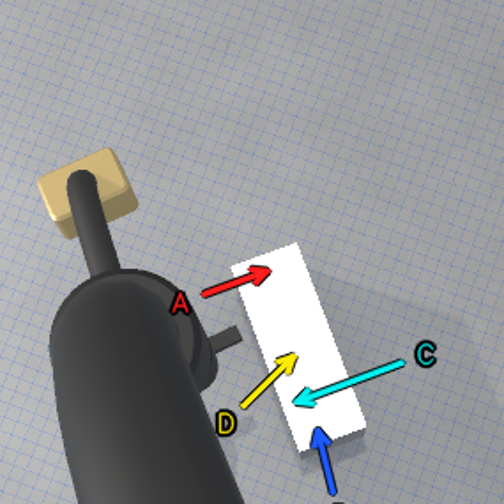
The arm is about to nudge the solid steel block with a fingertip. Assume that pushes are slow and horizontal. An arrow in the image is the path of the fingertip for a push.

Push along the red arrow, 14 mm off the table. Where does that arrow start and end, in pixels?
From (204, 294) to (267, 271)

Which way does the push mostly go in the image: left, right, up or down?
right

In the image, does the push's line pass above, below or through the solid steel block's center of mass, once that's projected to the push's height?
Above it

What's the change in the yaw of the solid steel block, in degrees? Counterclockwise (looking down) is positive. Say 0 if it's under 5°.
-25
